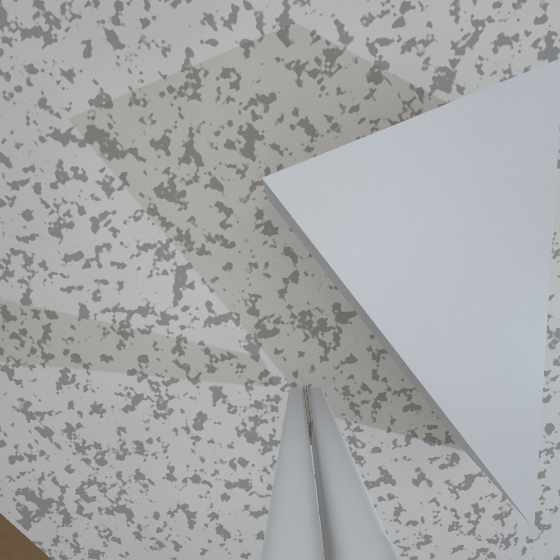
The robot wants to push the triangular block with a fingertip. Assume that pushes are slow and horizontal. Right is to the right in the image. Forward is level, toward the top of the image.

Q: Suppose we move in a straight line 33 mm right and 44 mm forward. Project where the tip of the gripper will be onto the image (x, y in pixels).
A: [407, 271]

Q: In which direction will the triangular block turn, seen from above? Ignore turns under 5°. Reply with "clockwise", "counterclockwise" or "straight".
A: straight
